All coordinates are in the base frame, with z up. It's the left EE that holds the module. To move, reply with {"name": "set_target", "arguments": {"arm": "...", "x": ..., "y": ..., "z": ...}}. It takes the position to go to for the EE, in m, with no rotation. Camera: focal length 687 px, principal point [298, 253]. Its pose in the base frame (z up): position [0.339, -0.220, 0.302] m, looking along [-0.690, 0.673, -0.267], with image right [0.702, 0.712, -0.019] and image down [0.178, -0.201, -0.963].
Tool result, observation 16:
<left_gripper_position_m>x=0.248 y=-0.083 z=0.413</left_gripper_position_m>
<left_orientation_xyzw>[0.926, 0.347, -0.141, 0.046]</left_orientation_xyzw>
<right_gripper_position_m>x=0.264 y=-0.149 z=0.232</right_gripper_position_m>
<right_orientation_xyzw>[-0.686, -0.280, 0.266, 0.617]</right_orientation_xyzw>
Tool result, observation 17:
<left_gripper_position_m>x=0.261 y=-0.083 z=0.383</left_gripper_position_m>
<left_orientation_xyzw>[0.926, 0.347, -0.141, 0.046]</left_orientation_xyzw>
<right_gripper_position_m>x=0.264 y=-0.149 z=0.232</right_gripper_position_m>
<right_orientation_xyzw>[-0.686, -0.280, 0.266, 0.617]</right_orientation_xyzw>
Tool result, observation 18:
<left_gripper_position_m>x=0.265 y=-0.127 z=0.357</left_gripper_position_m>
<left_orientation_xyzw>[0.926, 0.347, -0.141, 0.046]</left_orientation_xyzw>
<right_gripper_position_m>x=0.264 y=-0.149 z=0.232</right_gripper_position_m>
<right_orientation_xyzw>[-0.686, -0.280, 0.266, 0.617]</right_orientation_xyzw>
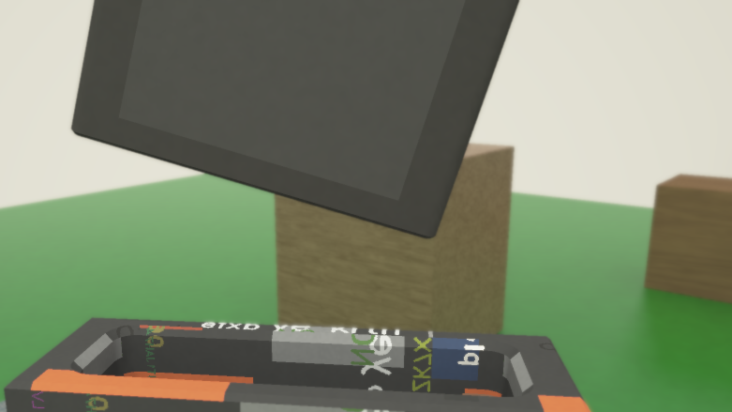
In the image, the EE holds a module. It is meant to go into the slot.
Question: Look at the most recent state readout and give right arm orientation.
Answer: [-0.686, -0.280, 0.266, 0.617]
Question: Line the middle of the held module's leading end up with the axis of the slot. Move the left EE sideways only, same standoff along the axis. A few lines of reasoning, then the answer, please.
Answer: Now at x=0.265 y=-0.127 z=0.357
Move by x=0.020 y=-0.010 z=0.000
x: 0.265 + 0.020 = 0.285
y: -0.127 - 0.010 = -0.137
z: 0.357 + 0.000 = 0.357
Answer: {"name": "set_target", "arguments": {"arm": "left", "x": 0.285, "y": -0.137, "z": 0.357}}
